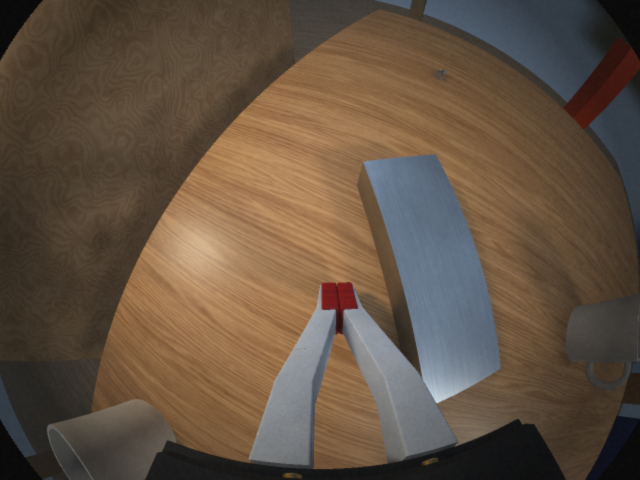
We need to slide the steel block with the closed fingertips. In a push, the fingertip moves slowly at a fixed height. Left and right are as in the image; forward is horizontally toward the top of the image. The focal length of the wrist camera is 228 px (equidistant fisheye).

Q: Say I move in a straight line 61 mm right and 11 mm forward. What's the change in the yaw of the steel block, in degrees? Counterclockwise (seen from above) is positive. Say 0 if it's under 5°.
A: 0

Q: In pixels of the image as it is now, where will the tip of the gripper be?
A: [419, 276]

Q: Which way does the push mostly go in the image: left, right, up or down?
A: right

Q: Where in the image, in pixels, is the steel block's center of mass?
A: [432, 272]

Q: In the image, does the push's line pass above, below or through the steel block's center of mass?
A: Through it
